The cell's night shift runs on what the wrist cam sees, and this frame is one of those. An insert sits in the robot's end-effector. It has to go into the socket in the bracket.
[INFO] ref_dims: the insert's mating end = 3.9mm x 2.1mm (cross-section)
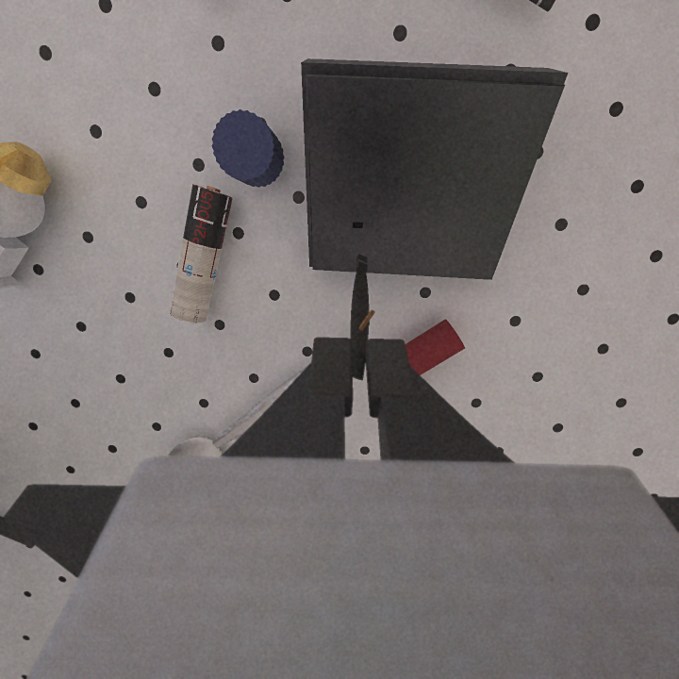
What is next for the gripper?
Roll the insert 23° anticlockwise, as seen from its back end. Shift the insert 3 mm to the left and 7 mm nearer to the camera. Then push it straight in.
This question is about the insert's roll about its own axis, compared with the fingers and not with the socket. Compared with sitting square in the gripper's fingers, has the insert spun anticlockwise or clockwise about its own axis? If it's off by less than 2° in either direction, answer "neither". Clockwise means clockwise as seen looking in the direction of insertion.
clockwise
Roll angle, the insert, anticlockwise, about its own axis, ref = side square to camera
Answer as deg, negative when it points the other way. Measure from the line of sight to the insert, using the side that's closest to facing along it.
-25
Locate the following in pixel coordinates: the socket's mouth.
(357, 225)
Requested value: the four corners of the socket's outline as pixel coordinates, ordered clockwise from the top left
(352, 221), (363, 222), (362, 228), (352, 227)
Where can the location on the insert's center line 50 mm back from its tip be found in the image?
(359, 338)
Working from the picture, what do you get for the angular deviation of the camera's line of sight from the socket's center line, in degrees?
24°
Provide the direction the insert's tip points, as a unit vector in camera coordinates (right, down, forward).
[0.06, -0.68, 0.73]
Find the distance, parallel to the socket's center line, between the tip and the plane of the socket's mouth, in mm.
15 mm
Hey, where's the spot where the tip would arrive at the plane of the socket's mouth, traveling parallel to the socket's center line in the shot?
(362, 241)
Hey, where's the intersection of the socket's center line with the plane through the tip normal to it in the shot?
(356, 240)
